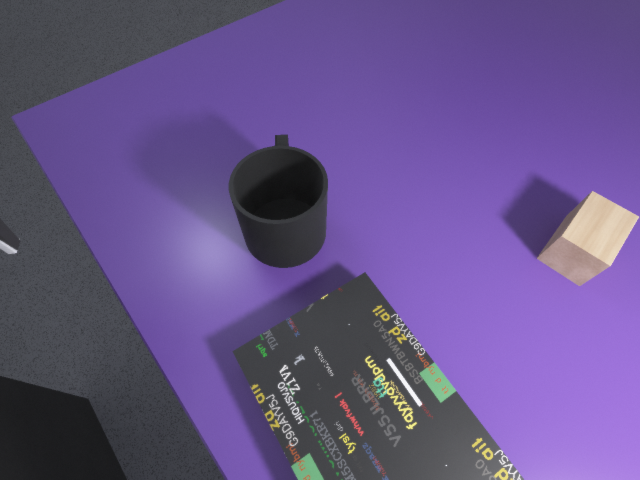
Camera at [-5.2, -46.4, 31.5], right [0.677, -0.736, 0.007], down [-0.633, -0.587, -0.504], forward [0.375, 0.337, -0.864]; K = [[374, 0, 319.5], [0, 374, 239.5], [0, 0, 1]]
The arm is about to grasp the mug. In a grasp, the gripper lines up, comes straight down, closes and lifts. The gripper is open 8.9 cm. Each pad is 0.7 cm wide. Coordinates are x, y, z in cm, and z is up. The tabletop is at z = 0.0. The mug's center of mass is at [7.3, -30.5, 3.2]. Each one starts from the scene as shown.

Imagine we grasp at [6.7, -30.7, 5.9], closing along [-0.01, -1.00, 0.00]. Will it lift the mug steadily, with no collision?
Yes

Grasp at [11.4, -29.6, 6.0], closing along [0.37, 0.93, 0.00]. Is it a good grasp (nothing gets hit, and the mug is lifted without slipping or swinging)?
No.

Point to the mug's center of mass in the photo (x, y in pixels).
[282, 207]

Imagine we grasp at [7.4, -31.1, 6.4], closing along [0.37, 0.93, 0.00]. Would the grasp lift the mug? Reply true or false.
true

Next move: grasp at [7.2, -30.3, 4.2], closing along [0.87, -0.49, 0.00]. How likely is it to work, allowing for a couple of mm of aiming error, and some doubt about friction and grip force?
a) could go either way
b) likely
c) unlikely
b
